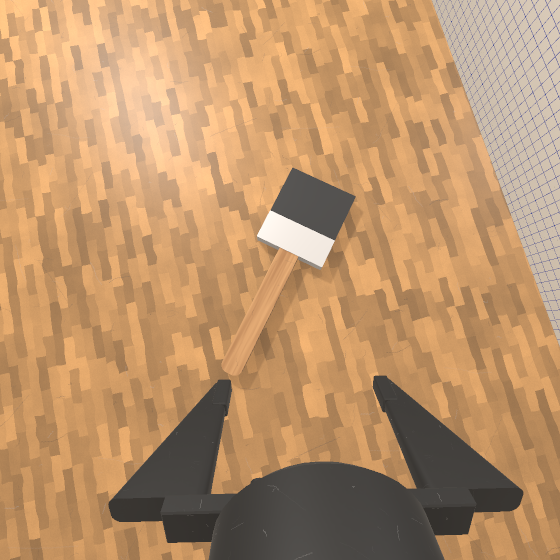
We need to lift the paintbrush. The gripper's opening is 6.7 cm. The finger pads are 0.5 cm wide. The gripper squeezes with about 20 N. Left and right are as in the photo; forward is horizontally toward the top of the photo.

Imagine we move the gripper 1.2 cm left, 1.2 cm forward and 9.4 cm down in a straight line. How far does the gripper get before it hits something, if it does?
All the way
